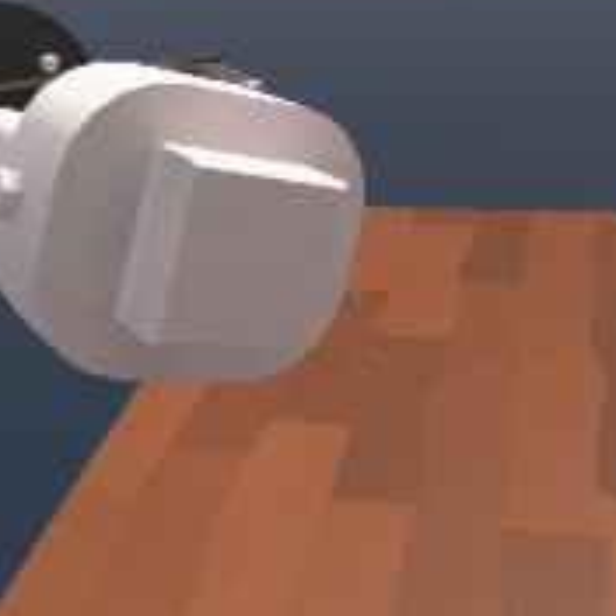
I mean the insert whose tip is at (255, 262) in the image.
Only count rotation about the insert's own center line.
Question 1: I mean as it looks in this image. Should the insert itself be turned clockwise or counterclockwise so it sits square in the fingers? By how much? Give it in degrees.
counterclockwise, 20°
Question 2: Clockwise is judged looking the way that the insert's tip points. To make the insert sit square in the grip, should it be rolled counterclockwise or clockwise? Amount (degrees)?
clockwise, 20°
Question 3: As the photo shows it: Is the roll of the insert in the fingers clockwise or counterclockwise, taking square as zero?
clockwise
